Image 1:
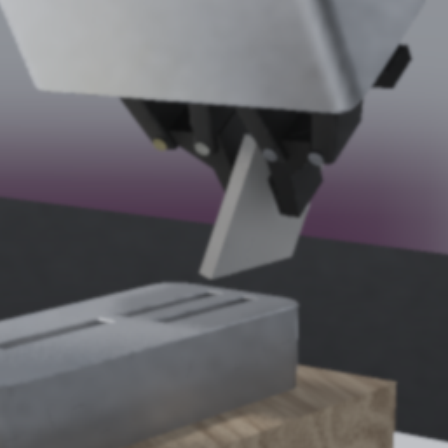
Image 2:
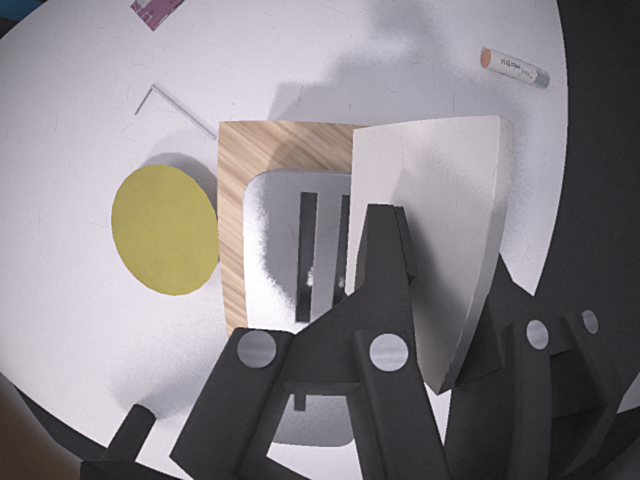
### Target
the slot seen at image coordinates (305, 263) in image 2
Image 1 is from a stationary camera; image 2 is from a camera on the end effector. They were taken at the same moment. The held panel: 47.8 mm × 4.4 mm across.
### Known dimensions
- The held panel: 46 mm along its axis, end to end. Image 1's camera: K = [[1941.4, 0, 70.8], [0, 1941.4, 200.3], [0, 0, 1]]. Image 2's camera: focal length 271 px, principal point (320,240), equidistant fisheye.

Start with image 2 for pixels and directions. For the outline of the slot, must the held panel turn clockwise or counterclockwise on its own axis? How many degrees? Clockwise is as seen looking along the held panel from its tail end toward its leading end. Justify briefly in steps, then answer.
Across its leading end, its midline runs from (351,290) to (360,130)
Matched to the slot, that would run from (348,290) to (363,130)
So it's rolled about 2° counterclockwise
So: 2° clockwise

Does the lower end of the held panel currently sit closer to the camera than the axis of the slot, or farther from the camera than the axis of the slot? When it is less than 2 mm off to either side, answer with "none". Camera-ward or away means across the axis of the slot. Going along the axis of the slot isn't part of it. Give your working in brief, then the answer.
Image 2: leading end at (356,215), slot at (305,263)
Image 1: leading end at (246,265), slot at (170,303)
Let g be the gap along the axis, d the offset away from image 2's camera, and s the offset to the right in image 2
s ≈ 16.5 mm
In image 2 it looks -16.0 mm out along the axis: 0.38 g + 0.9 d - 0.21 s = -16.0
In image 1 it looks 12.2 mm out along the axis: 0.98 g - 0.17 d - 0.09 s = 12.2
Solving: g = 10.8 mm, d = -18.5 mm
So: closer

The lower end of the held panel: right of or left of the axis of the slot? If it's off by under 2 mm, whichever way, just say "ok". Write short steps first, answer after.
Leading end at (356,215), slot at (305,263)
Gap along the axis ≈ 10.8 mm
Pushed straight in, it lands at (352,208)
Its miss has a component of 49.9 px right
Scale that way ≈ 3.03 px/mm
Offset = 49.9 / 3.03 = 16.5 mm
So: right

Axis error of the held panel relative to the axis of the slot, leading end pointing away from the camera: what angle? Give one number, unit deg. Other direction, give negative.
-2
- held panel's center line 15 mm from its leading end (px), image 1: (261,221)
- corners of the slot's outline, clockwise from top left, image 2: (300,191), (317,193), (309,323), (295,322)
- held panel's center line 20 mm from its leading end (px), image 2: (395,234)
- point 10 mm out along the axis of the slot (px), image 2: (303,276)
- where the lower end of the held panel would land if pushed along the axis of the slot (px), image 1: (245,299)

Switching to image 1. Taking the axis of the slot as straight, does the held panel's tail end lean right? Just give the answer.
yes

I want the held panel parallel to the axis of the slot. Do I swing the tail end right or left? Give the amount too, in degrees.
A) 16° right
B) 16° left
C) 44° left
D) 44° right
B
